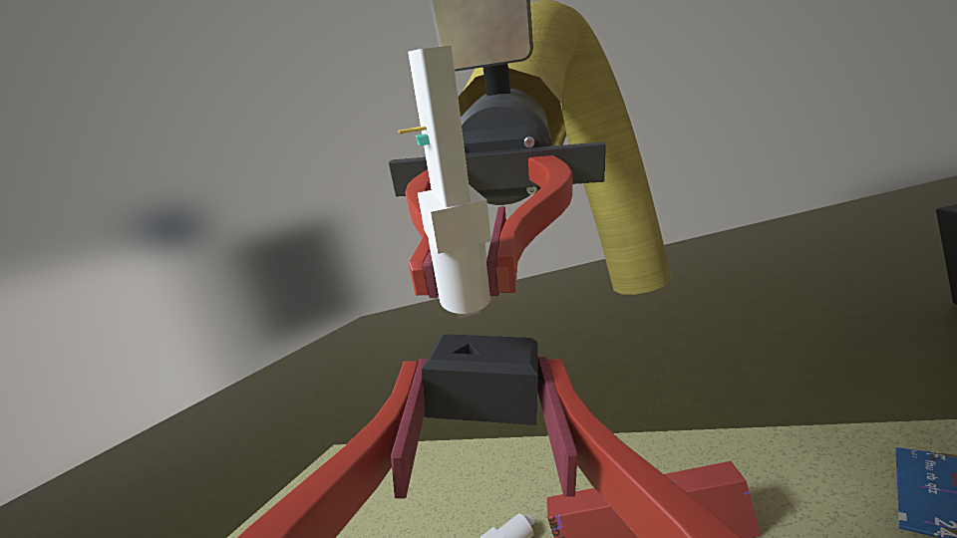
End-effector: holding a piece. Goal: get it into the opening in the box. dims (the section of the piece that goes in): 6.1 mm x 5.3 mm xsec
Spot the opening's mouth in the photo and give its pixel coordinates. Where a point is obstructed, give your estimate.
(466, 350)

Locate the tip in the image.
(467, 312)

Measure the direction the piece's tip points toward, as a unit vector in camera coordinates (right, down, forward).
[0.11, 0.88, 0.47]

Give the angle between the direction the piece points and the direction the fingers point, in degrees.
90

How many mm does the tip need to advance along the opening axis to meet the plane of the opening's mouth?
10 mm

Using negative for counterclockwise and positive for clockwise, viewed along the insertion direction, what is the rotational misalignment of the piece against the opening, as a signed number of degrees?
-25°

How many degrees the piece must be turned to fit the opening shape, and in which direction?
25° clockwise

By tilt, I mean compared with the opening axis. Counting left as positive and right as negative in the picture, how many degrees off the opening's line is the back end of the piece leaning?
6°

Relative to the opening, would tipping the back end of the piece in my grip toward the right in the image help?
Yes

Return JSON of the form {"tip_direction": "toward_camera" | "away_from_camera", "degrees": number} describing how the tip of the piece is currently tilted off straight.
{"tip_direction": "away_from_camera", "degrees": 14}

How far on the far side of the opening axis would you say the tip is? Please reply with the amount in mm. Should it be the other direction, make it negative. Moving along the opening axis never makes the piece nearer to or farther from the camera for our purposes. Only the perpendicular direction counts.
+3

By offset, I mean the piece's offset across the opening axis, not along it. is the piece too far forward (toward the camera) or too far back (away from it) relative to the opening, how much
too far back, 3 mm
